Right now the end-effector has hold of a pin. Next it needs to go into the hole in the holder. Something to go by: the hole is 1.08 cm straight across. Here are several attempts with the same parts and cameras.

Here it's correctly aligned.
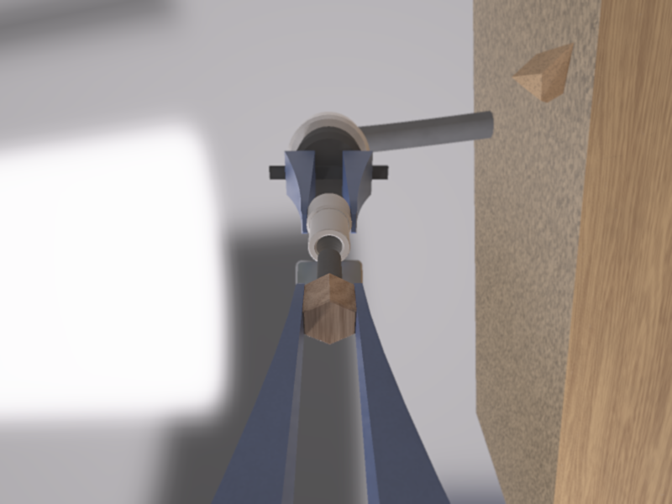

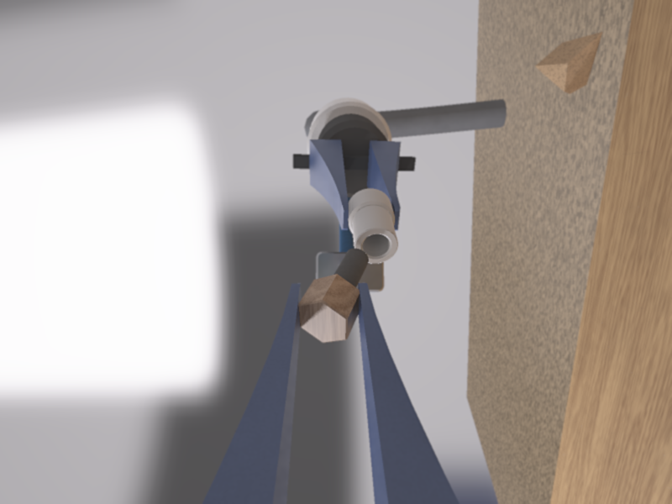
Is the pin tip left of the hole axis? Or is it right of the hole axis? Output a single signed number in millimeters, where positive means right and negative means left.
-7.7

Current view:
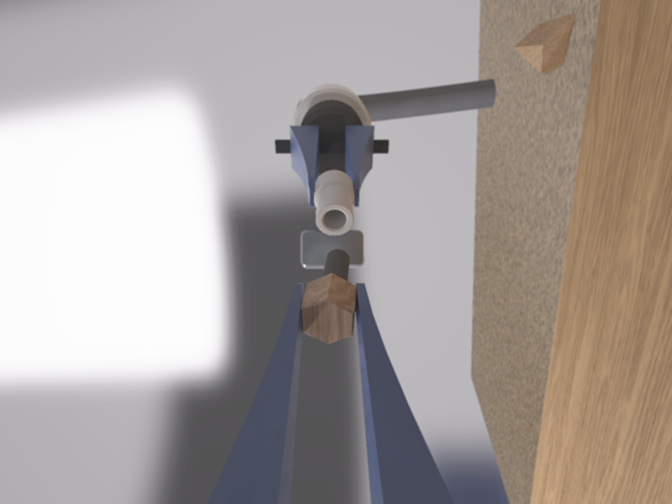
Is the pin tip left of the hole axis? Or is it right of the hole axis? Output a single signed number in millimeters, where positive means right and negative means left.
1.0
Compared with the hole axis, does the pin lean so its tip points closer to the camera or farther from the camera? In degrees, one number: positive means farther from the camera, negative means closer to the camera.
6

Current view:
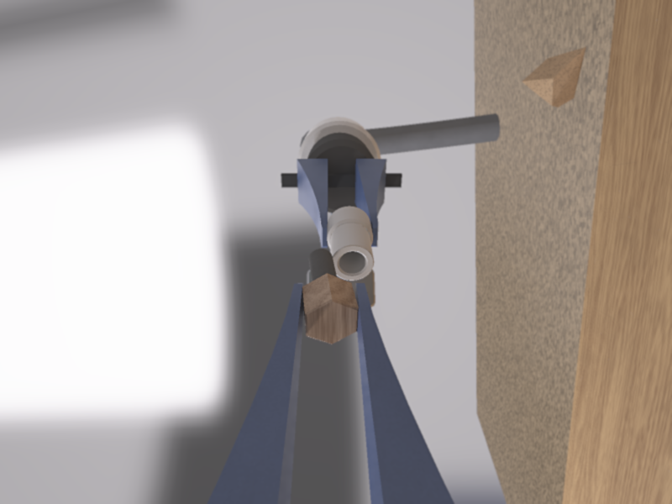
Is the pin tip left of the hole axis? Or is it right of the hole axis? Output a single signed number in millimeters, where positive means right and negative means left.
-12.6
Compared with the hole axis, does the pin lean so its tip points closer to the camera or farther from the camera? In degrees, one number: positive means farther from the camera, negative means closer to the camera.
0

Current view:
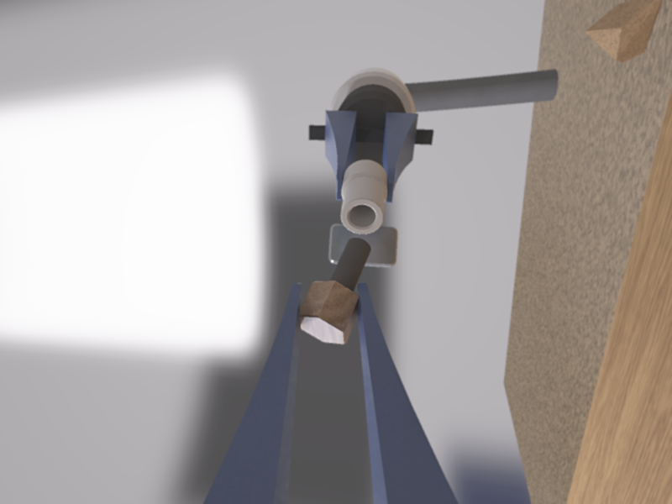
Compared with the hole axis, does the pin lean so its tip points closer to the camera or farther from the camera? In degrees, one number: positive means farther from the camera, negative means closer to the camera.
-16

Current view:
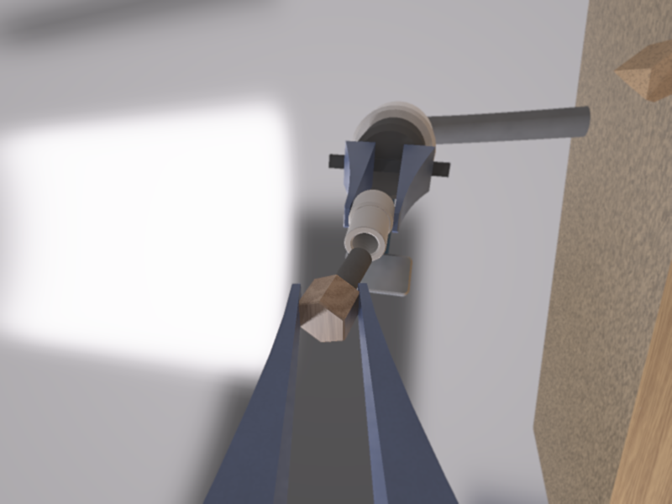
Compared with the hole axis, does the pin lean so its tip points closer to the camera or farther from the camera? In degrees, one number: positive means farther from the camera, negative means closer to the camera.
-4

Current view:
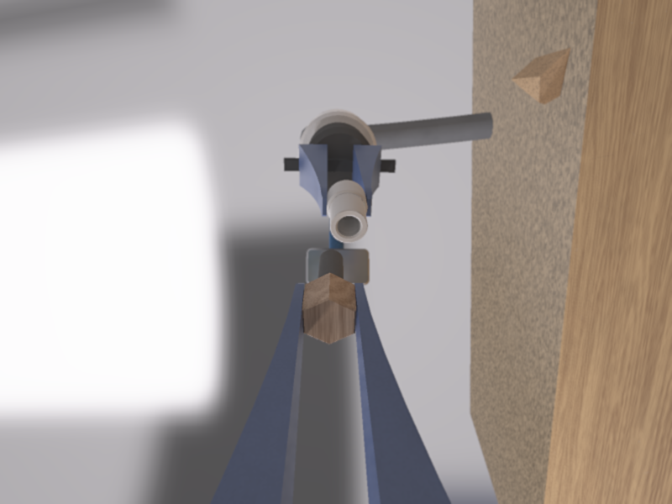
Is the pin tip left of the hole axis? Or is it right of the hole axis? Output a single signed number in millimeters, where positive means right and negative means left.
-8.1
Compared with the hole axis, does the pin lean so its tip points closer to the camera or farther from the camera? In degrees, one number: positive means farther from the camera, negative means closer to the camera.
2
